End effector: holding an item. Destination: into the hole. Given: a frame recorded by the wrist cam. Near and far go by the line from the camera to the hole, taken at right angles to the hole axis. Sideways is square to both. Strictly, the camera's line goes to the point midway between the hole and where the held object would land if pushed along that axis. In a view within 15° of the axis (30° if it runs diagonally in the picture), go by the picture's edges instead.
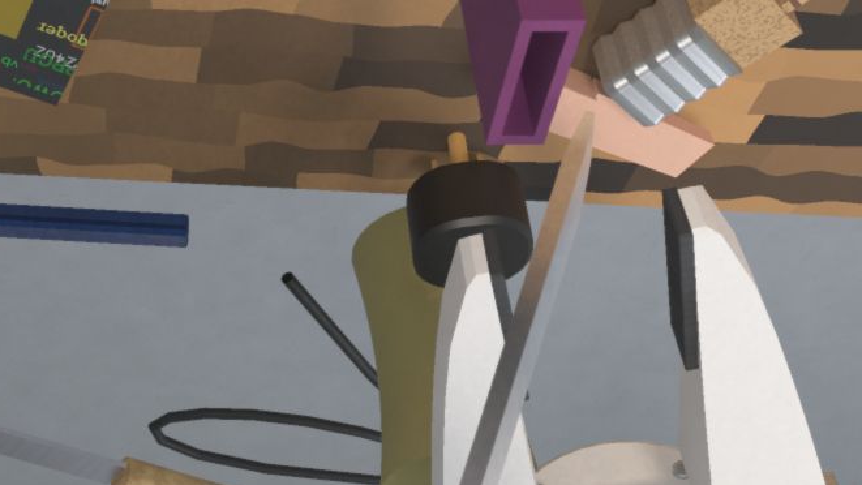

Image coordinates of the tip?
[588, 136]

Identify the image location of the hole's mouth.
[533, 86]

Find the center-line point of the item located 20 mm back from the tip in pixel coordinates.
[546, 269]

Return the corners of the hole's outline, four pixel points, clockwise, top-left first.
[532, 31], [568, 31], [534, 135], [501, 135]

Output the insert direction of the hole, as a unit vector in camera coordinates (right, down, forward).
[0.01, -0.83, 0.55]

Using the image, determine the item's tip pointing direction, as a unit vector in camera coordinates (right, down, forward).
[0.35, -0.90, 0.27]

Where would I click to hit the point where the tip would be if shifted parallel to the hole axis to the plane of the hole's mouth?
[575, 85]

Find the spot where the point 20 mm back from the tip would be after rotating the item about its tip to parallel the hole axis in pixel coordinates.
[617, 255]

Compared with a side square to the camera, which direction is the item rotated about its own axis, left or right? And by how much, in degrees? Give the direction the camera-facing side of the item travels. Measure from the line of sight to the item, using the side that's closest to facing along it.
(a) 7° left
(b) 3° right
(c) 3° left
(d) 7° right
a

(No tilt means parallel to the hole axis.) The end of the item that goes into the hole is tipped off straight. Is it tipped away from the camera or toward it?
toward

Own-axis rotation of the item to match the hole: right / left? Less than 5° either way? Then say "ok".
Right

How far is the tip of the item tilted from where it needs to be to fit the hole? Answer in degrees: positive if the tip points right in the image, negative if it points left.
+25°

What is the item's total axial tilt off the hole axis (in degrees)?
26
